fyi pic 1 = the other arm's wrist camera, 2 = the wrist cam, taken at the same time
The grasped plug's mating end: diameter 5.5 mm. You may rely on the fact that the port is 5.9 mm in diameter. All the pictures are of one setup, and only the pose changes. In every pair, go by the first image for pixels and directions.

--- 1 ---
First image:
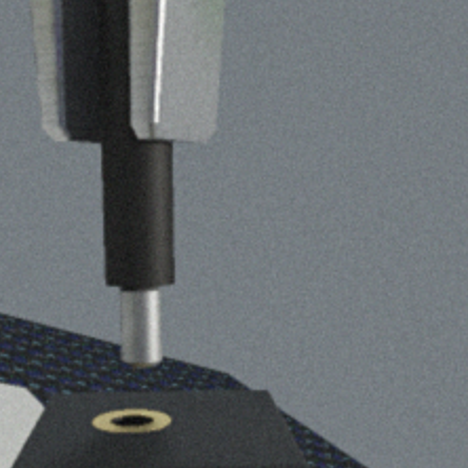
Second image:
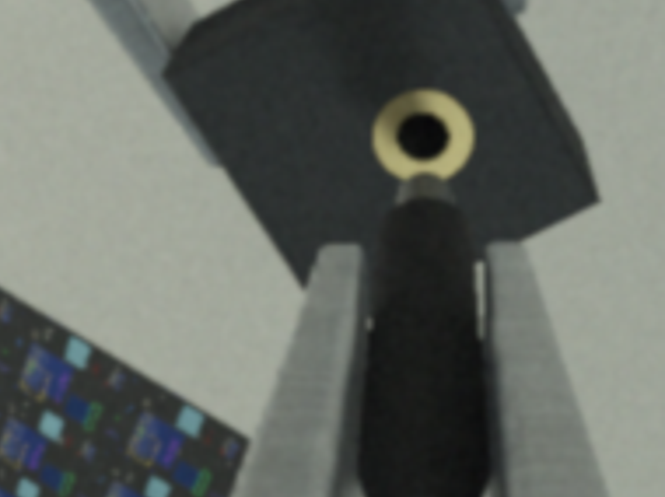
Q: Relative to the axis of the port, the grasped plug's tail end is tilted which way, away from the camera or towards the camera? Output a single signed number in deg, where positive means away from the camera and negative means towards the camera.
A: 0

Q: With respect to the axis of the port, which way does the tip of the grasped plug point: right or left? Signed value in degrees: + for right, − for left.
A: 0
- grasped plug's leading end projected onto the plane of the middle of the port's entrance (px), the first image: (143, 414)

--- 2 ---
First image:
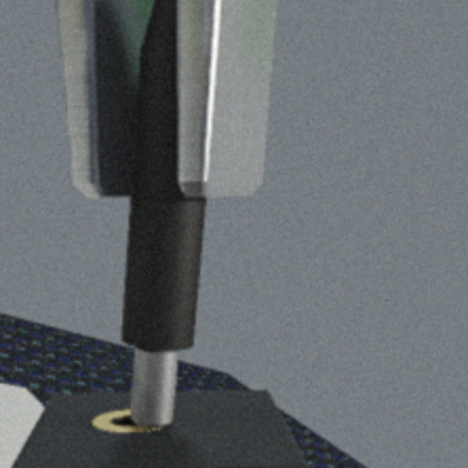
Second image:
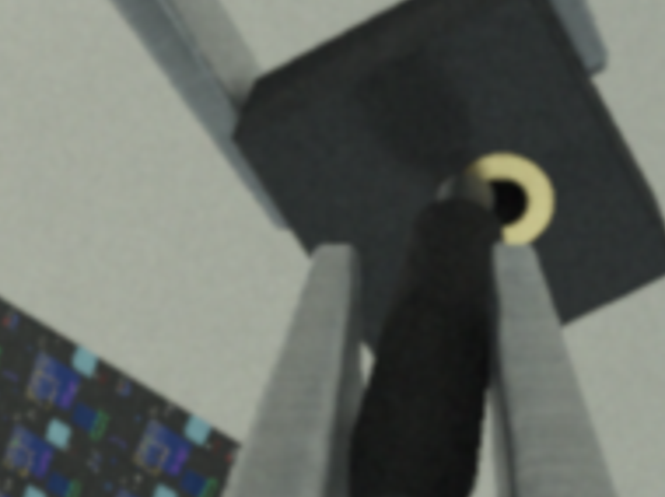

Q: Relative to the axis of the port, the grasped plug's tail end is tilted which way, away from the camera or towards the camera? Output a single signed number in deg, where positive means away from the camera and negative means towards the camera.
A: -3

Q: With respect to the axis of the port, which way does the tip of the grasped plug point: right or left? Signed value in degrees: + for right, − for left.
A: -5
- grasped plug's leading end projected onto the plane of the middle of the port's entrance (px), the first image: (151, 426)
